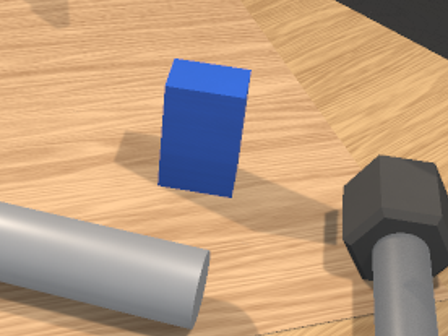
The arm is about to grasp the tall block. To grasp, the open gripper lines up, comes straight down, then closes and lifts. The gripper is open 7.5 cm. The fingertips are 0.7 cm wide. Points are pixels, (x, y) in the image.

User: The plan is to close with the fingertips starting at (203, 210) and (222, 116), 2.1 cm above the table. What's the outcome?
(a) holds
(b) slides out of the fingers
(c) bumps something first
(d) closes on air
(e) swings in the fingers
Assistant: a
